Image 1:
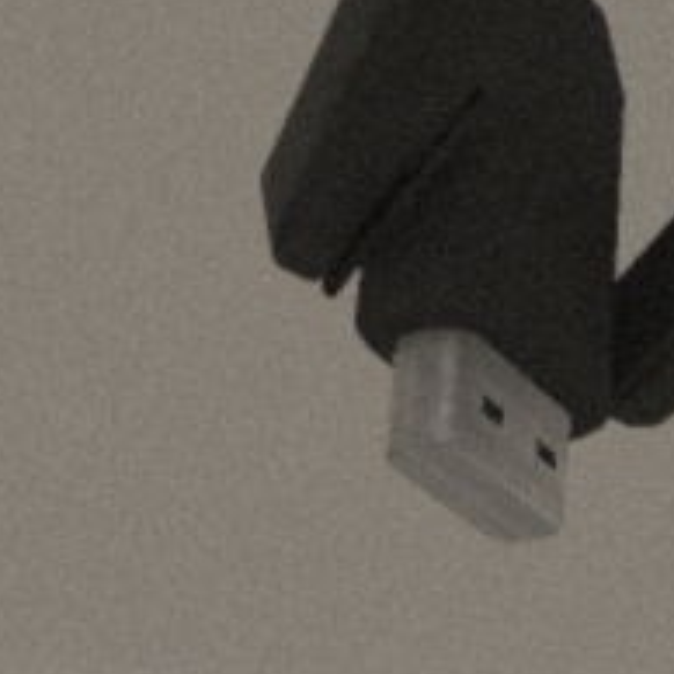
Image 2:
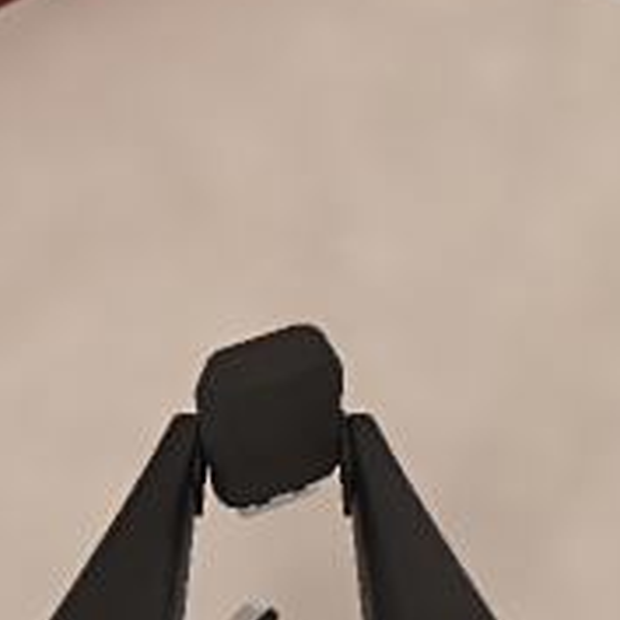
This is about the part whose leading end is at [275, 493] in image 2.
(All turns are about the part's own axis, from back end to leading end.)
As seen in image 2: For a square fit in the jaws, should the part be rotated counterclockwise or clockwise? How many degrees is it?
Clockwise, 21.6 degrees
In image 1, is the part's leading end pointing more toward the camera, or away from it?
Toward
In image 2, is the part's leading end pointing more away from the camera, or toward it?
Away
